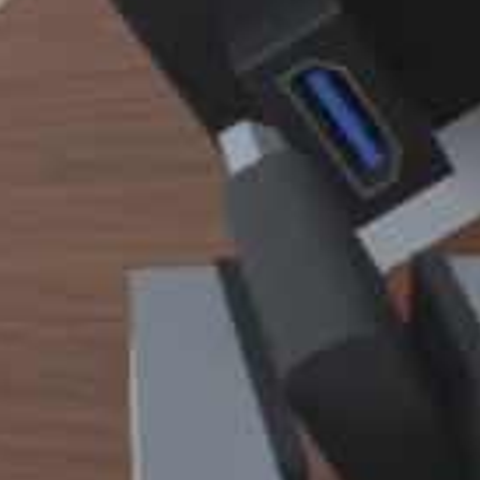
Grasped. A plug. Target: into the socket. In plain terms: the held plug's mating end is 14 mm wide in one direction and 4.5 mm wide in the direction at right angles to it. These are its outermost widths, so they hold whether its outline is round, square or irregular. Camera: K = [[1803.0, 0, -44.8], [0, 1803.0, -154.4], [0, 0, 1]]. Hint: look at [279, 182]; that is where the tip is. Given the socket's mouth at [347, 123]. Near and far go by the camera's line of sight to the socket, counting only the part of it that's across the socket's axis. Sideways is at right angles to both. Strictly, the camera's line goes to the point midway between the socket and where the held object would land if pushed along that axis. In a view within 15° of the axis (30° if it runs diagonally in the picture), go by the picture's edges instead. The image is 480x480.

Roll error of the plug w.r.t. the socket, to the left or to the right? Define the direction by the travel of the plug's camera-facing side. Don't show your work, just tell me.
Right
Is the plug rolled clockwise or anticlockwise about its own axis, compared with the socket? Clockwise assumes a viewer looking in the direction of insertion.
Clockwise
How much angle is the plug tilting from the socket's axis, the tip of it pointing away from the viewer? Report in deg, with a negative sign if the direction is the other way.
-1
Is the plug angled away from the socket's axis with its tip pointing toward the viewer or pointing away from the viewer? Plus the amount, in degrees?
1° toward
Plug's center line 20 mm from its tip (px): [332, 315]
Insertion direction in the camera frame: [-0.01, -0.31, 0.95]
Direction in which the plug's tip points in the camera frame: [-0.03, -0.33, 0.94]
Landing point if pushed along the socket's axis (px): [259, 126]
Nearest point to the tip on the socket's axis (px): [373, 179]
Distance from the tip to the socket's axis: 8.1 mm
